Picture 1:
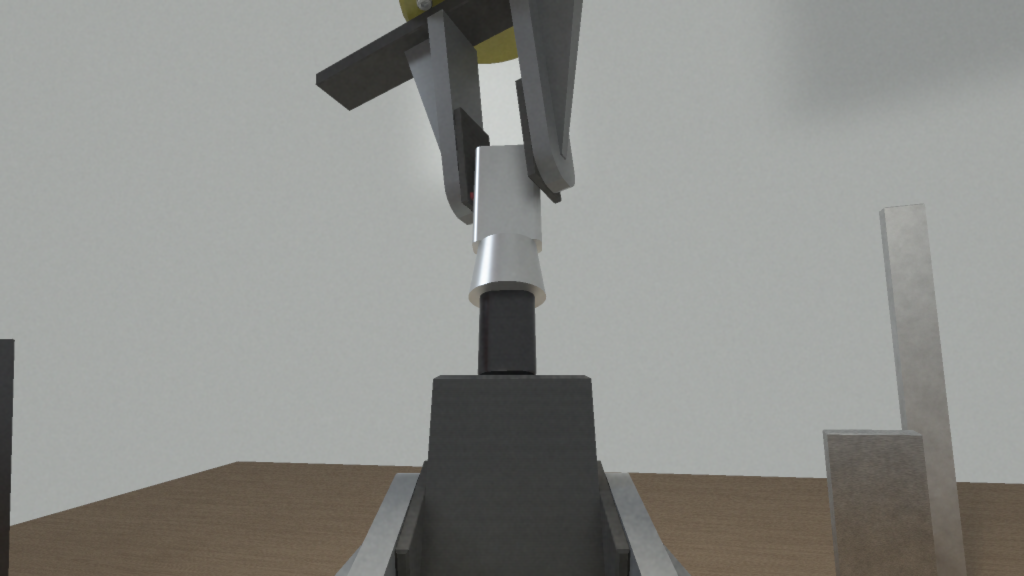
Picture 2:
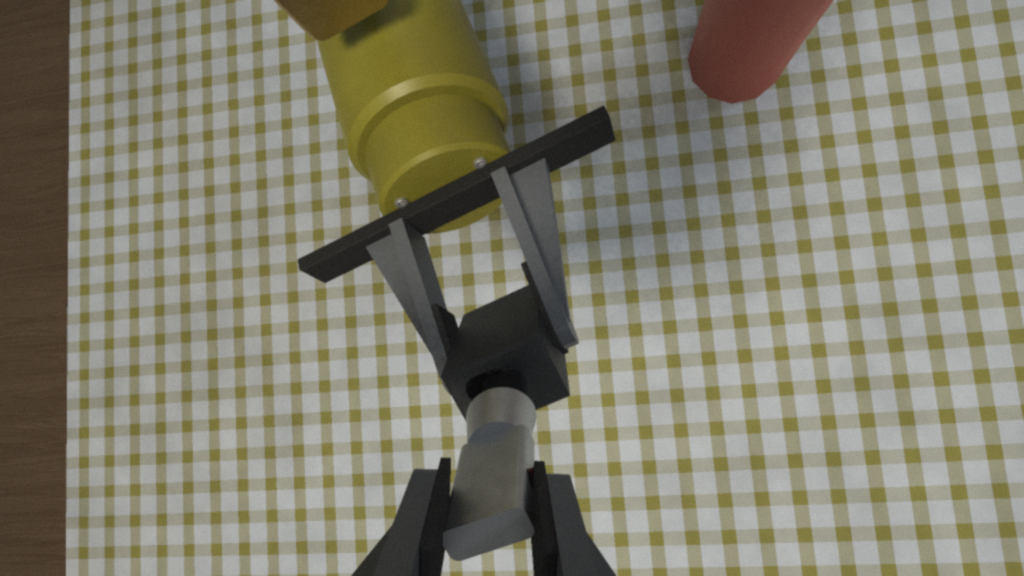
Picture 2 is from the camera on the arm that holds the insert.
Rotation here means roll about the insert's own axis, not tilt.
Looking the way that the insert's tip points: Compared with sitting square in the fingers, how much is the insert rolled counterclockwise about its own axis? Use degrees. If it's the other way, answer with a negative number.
26
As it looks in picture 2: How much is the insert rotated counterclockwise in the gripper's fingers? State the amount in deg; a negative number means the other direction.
26
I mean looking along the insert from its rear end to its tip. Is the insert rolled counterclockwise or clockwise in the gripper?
counterclockwise
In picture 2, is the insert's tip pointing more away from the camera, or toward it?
away
